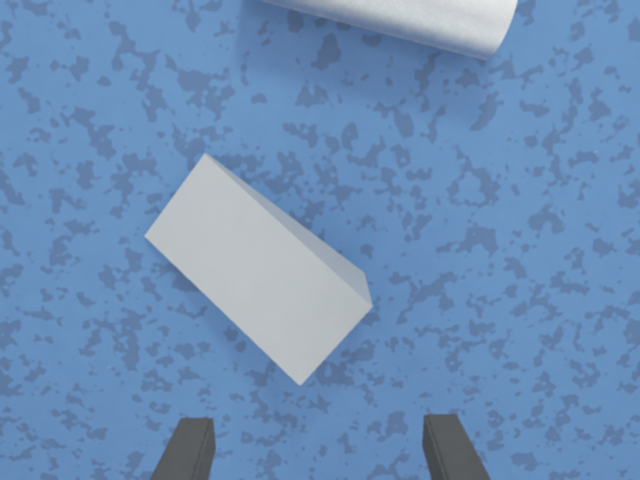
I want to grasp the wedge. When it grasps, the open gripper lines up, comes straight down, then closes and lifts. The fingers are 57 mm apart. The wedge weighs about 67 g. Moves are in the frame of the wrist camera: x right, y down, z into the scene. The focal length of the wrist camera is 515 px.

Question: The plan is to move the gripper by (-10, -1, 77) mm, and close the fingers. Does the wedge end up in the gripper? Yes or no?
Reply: No

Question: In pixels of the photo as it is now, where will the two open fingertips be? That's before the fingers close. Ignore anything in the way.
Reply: (228, 362) and (362, 360)
